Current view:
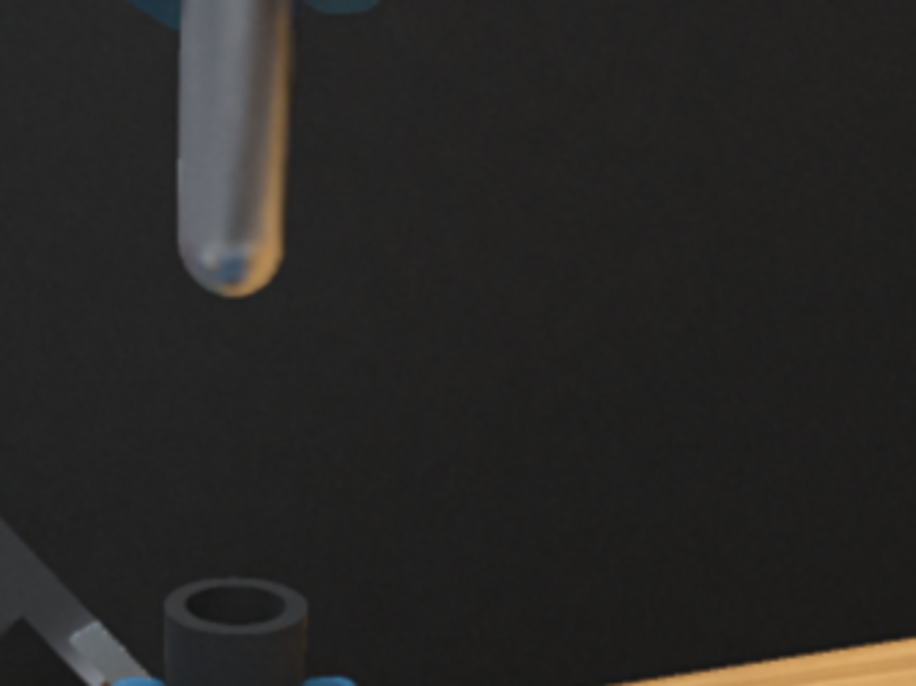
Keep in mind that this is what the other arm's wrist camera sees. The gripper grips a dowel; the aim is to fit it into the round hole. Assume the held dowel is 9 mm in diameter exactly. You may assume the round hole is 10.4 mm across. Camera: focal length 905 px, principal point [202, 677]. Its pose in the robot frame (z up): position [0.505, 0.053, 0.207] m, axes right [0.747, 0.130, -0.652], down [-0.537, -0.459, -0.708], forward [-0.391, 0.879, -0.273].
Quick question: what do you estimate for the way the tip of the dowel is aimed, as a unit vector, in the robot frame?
[-0.67, -0.05, -0.74]

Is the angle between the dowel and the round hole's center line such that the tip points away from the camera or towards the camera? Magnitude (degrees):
3 deg towards

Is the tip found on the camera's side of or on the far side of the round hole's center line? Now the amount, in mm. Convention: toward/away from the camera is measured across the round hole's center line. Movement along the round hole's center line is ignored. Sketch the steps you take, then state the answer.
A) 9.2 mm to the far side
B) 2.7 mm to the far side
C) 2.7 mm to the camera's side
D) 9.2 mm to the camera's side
Tip at [231, 295], round hole at [235, 604]
Gap along the axis ≈ 29.1 mm
Pushed straight in, it lands at [225, 614]
Its miss has a component of 10.6 px towards the camera
Scale that way ≈ 3.96 px/mm
Offset = 10.6 / 3.96 = 2.7 mm
Answer: C

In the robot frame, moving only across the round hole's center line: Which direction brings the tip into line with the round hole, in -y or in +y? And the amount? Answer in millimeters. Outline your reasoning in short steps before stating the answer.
Move right ≈ 1.0 mm, along [0.75, 0.10, -0.66]
Move away from the camera ≈ 2.7 mm, along [-0.07, 1.00, 0.06]
y: 1.0 × 0.1 + 2.7 × 1.0 = 2.8 mm
Answer: 2.8 mm +y

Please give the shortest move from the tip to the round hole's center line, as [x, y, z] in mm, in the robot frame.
[0.5, 2.7, -0.5]

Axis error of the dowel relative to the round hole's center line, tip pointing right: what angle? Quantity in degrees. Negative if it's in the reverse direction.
-1

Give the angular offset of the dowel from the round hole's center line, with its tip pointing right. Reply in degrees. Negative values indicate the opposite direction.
-1
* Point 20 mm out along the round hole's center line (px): [240, 401]
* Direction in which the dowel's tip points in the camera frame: [-0.03, 0.91, 0.42]
